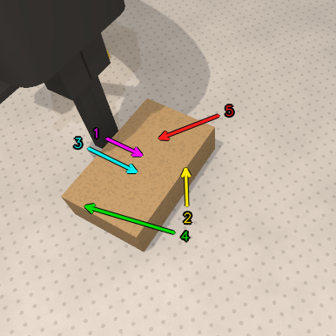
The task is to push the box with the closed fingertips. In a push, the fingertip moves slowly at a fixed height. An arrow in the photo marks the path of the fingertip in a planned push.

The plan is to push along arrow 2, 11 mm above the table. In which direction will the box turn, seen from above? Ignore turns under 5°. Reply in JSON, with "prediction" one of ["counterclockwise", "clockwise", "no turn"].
{"prediction": "counterclockwise"}
